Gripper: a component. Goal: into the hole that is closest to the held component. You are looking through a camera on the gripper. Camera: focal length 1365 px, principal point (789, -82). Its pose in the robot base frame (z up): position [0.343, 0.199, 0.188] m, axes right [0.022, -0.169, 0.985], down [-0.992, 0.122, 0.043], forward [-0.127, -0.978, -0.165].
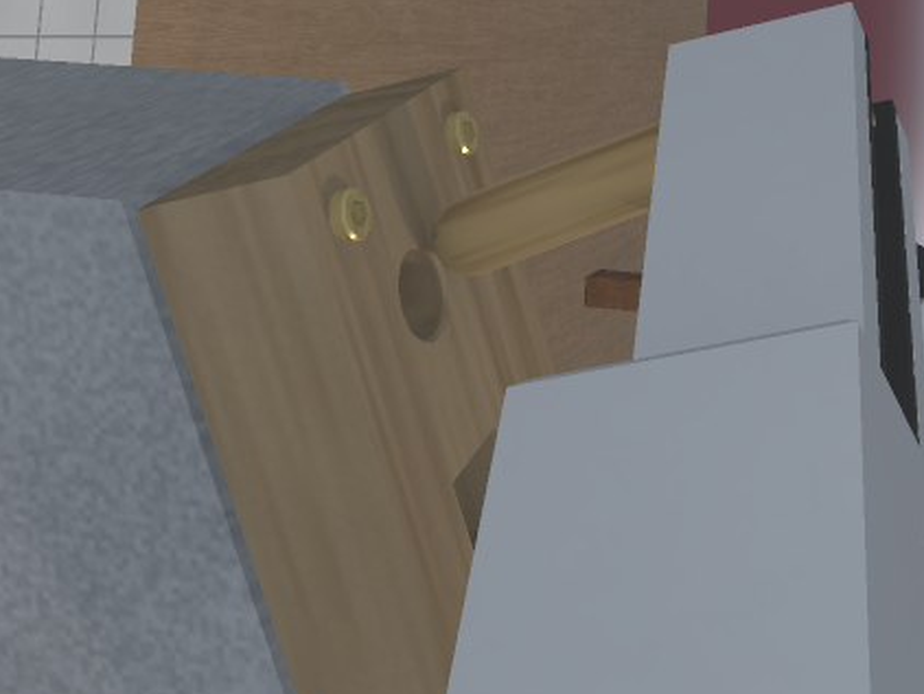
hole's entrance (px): (424, 292)
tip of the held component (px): (438, 248)
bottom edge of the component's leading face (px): (443, 266)
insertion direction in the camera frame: [-0.95, 0.24, 0.20]
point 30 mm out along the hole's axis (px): (750, 224)
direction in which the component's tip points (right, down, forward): [-0.93, 0.37, 0.09]
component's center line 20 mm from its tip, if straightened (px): (645, 204)
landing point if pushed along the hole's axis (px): (435, 249)
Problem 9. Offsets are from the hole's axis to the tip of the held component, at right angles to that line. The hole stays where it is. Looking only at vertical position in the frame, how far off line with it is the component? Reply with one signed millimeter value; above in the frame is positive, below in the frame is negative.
+3.5 mm
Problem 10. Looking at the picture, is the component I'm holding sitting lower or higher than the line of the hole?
higher
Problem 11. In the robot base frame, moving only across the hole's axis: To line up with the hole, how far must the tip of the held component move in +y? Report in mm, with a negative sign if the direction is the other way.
3.8
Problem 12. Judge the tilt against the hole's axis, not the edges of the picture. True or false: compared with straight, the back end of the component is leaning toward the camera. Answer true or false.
false
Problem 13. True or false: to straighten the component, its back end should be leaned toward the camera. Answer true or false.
true
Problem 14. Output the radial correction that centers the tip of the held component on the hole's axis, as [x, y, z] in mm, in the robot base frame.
[-2.4, 3.8, 0.7]
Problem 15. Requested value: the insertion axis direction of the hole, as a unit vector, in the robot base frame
[-0.29, -0.01, -0.96]
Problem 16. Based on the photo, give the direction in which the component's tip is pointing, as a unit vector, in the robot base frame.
[-0.40, 0.11, -0.91]
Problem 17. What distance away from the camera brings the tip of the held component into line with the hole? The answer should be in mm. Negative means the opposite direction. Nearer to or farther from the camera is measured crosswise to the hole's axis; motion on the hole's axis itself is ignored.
-3.0
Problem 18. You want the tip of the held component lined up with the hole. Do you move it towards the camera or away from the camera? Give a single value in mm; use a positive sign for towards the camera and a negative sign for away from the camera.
3.0
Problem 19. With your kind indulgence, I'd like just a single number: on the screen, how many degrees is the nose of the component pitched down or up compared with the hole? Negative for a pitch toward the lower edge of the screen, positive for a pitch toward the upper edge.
-8°
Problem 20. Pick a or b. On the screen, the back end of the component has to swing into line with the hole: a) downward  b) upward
a
